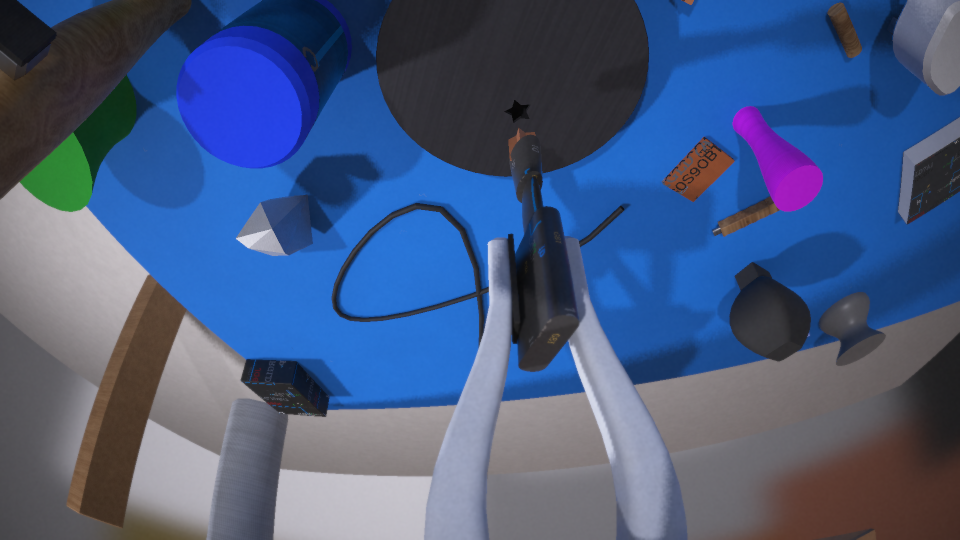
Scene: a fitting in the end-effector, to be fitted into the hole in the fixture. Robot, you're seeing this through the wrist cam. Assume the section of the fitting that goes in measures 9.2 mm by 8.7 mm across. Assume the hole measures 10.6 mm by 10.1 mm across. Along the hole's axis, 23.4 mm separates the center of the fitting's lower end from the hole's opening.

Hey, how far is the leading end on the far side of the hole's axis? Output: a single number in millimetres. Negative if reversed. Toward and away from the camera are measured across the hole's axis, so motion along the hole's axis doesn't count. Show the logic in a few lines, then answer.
Leading end at x=522, y=139, hole at x=518, y=111
Gap along the axis ≈ 23.4 mm
Pushed straight in, it lands at x=517, y=105
Its miss has a component of 6.0 px to the near side
Scale that way ≈ 2.27 px/mm
Offset = 6.0 / 2.27 = 2.6 mm
Answer: -2.6
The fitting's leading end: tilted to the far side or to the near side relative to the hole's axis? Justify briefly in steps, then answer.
Leading end at x=522, y=139
50 mm back along its center line: x=536, y=241
If it were straight, that would be at x=538, y=251
The difference has a component of 10.1 px to the near side
At about 2.76 px/mm, that's 10.1 / 2.76 = 3.7 mm
Its back end leans asin(3.7 / 50) = 4° that way, so its leading end points to the far side
Answer: far side
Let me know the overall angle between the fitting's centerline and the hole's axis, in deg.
4
